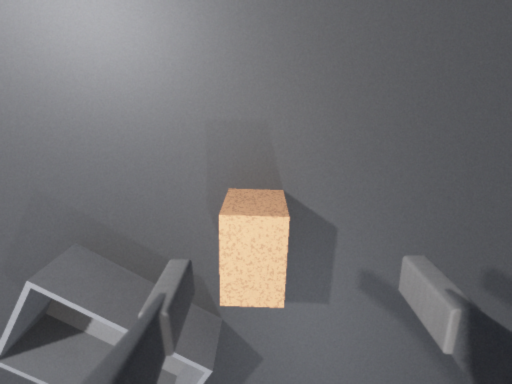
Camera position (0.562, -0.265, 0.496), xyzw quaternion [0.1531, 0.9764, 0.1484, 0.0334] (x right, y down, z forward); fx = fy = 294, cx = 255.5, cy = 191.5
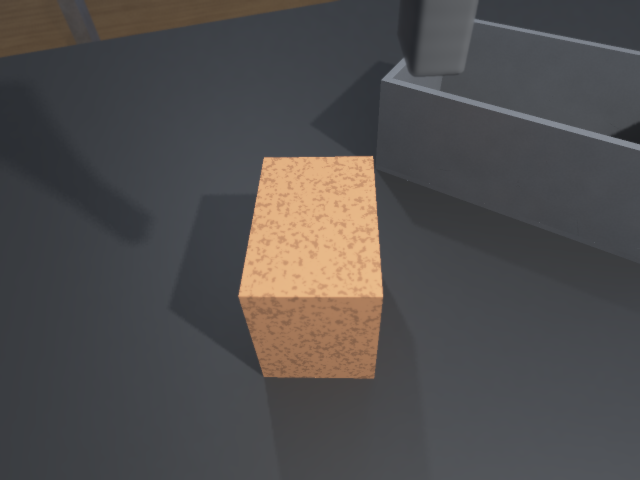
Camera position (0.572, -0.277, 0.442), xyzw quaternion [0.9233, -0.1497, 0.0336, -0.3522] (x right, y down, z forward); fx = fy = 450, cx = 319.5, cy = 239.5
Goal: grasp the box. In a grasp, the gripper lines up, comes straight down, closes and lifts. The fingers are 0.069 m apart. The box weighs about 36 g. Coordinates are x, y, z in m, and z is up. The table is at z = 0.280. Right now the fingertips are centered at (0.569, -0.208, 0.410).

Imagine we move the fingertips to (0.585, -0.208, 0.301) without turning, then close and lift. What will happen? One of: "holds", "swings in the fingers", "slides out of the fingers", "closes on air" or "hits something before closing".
slides out of the fingers
